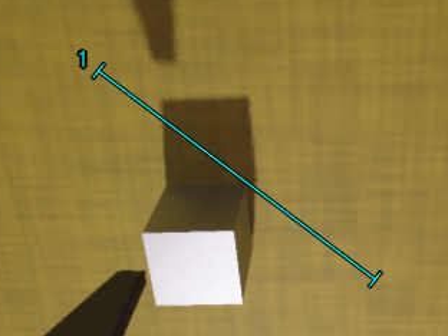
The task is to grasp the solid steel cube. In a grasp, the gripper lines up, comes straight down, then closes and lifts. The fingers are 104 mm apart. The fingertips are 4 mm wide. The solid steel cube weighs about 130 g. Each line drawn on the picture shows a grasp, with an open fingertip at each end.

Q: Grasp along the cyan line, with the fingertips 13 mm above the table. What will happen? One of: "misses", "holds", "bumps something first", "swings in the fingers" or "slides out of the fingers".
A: misses
